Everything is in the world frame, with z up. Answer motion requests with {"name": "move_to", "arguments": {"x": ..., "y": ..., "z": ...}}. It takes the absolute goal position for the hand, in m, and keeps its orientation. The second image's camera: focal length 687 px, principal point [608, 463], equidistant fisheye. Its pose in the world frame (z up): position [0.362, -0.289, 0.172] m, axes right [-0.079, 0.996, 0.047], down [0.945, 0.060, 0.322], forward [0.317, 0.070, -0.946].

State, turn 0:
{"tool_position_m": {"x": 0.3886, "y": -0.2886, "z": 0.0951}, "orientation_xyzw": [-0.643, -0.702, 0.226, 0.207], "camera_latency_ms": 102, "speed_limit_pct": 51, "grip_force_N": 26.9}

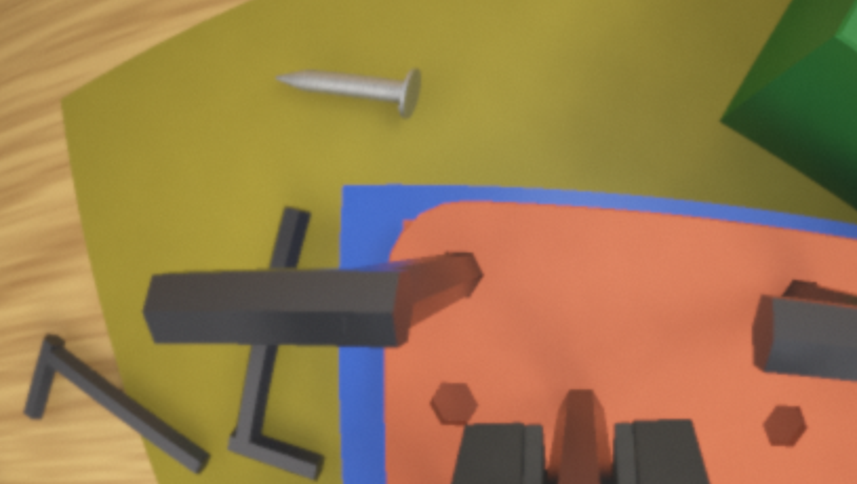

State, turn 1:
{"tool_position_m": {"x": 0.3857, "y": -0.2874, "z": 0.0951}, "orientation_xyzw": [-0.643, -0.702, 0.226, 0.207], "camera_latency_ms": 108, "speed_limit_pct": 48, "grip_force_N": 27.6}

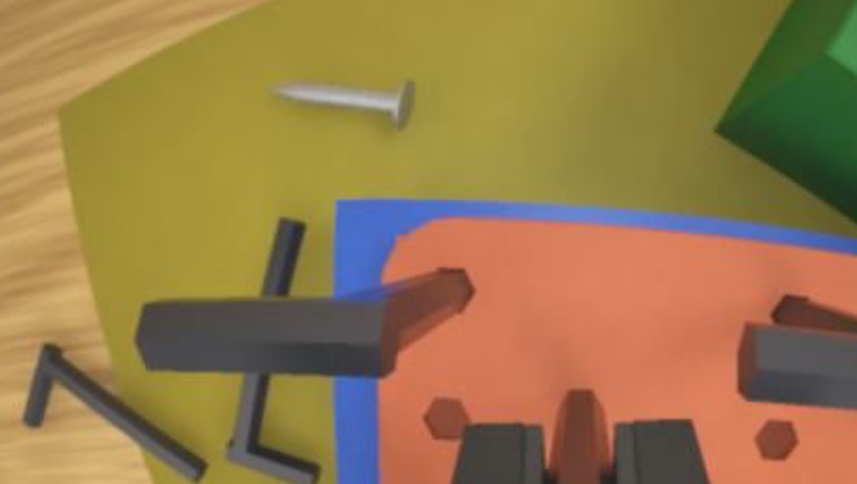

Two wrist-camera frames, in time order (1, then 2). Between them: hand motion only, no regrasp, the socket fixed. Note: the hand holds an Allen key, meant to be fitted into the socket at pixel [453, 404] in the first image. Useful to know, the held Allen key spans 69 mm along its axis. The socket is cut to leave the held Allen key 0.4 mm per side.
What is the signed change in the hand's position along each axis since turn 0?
{"x": -0.0029, "y": 0.0012, "z": 0.0000}

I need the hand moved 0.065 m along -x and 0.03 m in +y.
{"name": "move_to", "arguments": {"x": 0.3207, "y": -0.2574, "z": 0.0951}}
